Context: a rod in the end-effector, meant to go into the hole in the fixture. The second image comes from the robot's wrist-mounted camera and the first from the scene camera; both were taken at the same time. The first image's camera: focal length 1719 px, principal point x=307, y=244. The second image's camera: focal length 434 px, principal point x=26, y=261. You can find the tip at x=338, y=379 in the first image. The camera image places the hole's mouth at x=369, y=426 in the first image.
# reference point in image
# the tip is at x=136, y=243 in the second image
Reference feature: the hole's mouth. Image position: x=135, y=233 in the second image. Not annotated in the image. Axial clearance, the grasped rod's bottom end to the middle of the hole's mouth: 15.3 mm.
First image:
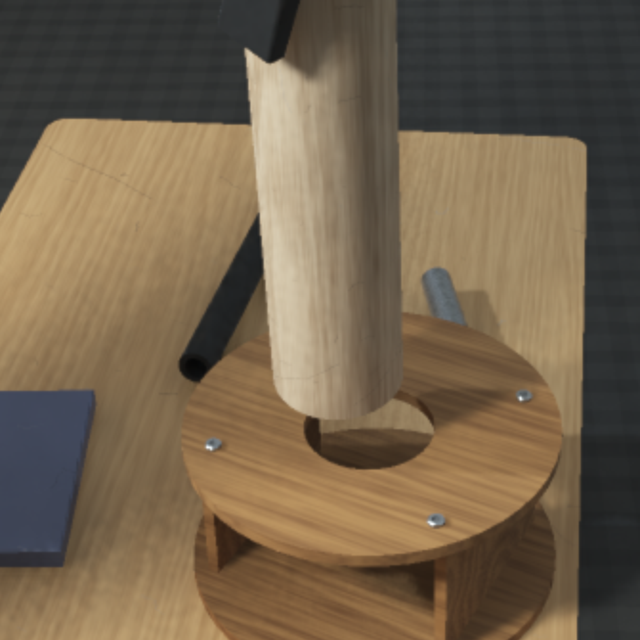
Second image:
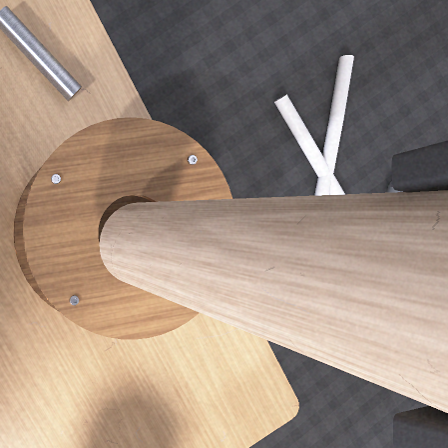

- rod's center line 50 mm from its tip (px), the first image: x=330, y=219
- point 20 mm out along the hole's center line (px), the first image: x=367, y=362
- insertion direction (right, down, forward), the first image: [0.04, 0.83, 0.55]
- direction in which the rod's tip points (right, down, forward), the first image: [0.05, 0.77, 0.63]
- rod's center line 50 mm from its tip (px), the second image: x=211, y=256
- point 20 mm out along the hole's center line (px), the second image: x=154, y=231
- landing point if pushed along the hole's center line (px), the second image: x=122, y=243
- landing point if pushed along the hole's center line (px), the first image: x=340, y=427
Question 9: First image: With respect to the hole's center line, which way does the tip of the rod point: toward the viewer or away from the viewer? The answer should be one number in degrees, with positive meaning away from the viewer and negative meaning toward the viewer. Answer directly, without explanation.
6
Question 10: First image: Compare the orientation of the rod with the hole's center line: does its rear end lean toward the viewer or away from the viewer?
toward
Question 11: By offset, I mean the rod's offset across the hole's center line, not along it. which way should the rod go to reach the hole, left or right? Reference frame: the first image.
right
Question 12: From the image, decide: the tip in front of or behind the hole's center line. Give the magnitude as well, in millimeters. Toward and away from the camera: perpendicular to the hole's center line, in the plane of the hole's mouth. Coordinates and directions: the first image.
in front, 0.3 mm
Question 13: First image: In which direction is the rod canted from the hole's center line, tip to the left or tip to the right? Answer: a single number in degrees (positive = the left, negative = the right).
-1
